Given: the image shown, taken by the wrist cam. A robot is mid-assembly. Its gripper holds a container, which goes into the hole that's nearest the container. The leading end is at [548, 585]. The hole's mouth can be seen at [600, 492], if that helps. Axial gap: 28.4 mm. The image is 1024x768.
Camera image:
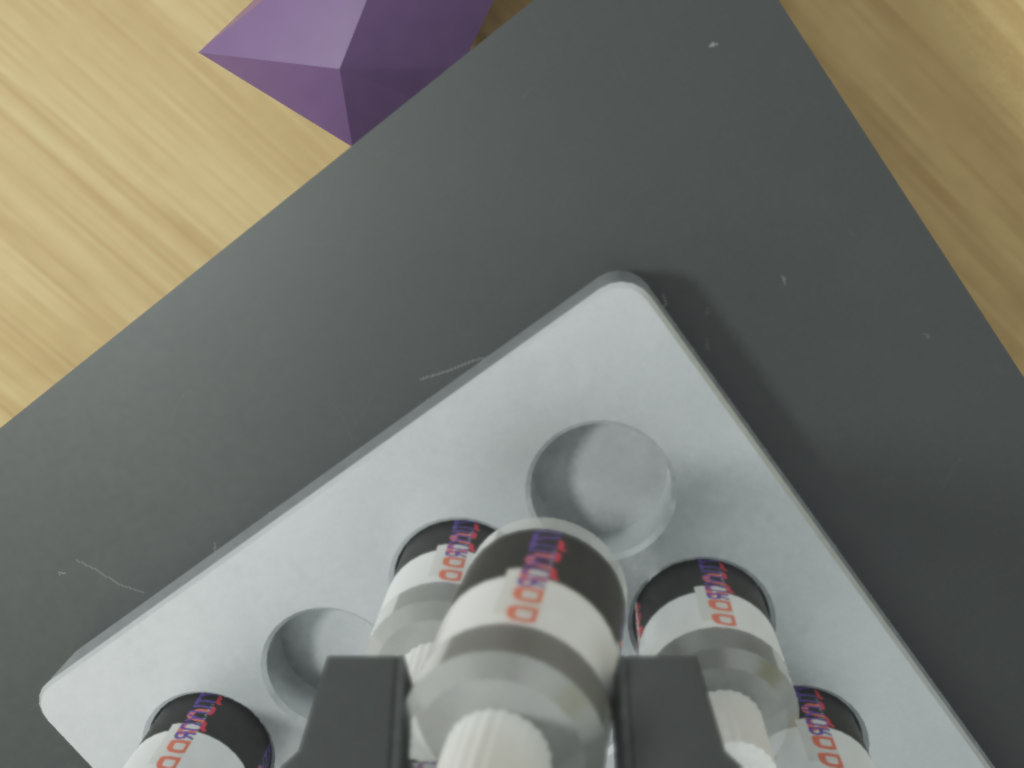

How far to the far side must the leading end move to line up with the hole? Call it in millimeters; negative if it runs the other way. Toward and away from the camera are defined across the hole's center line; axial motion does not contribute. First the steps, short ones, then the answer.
Leading end at [548, 585], hole at [600, 492]
Gap along the axis ≈ 28.4 mm
Pushed straight in, it lands at [554, 505]
Its miss has a component of 14.7 px to the far side
Scale that way ≈ 5.65 px/mm
Offset = 14.7 / 5.65 = 2.6 mm
=> -2.6
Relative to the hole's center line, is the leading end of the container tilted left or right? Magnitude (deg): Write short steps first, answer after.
Leading end at [548, 585]
30 mm back along its center line: [512, 709]
If it were straight, that would be at [538, 710]
The difference has a component of 27.0 px left
At about 9.03 px/mm, that's 27.0 / 9.03 = 3.0 mm
Its rear end leans asin(3.0 / 30) = 6° that way, so its leading end points right
=> Right, 6 deg
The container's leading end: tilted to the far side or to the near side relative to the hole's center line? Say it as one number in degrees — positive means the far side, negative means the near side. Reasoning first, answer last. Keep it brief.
If it were straight, the container would be seen about 27° from end-on
It's seen about 28° from end-on
Its rear end leans 28 - 27 = 1° to the far side, so its leading end points to the near side
=> -1
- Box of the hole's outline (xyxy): [530, 424, 672, 556]
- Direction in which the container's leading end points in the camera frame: [0.17, -0.27, 0.95]
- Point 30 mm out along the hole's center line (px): [603, 574]
